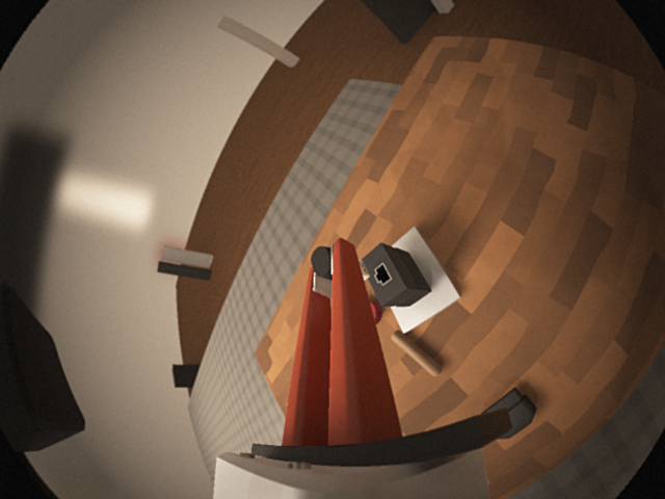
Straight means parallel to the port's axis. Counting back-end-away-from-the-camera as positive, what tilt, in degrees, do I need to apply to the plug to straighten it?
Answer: 2 degrees

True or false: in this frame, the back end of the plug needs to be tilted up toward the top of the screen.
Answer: False

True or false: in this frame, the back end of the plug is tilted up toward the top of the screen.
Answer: True
